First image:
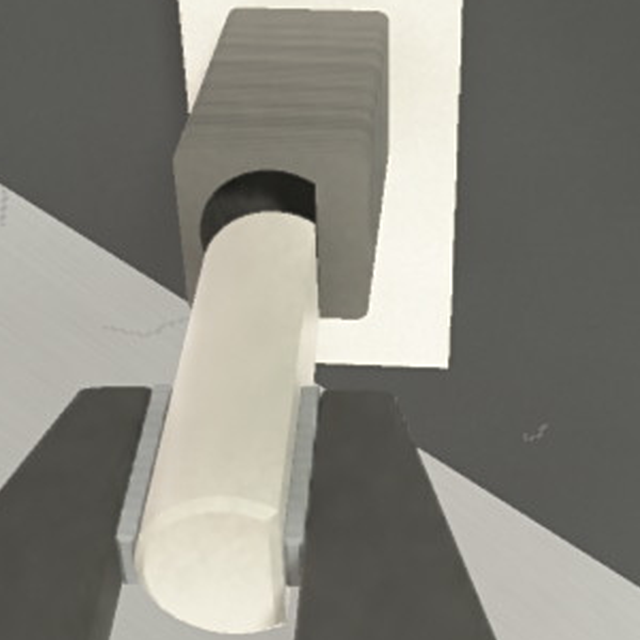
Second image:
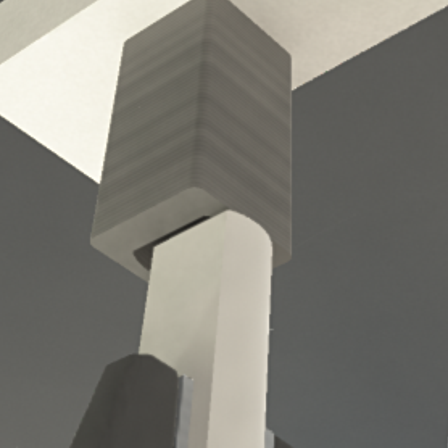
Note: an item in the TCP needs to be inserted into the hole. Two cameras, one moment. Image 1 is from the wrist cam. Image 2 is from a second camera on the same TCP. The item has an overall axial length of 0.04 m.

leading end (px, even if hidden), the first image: (276, 272)
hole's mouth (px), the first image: (274, 237)
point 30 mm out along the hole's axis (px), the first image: (224, 443)
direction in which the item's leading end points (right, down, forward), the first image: [0.03, -0.65, 0.76]
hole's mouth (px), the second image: (190, 249)
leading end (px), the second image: (213, 240)
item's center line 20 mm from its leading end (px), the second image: (197, 409)
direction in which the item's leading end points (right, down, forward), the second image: [0.06, -0.63, 0.78]
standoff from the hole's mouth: 0.3 mm
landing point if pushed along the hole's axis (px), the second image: (213, 238)
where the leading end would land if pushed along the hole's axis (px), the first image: (276, 270)
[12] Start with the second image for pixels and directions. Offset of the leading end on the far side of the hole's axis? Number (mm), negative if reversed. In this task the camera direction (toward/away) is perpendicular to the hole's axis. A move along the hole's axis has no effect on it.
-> -2.5
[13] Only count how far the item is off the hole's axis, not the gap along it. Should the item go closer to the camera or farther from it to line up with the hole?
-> Farther
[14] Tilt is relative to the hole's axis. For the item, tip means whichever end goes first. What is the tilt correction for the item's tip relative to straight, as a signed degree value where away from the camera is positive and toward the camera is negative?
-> -2°
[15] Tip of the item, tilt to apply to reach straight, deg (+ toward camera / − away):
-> 2°
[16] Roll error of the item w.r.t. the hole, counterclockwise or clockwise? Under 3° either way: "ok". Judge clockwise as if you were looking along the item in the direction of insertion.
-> ok
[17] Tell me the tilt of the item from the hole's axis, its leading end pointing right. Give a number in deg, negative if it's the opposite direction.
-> 1
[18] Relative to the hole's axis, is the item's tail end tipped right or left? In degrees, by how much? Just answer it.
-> left, 1°
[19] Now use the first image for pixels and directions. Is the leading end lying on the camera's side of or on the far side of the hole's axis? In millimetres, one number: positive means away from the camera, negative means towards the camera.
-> 3.4
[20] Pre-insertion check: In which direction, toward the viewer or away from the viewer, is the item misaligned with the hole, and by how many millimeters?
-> Away from the viewer, 3.4 mm
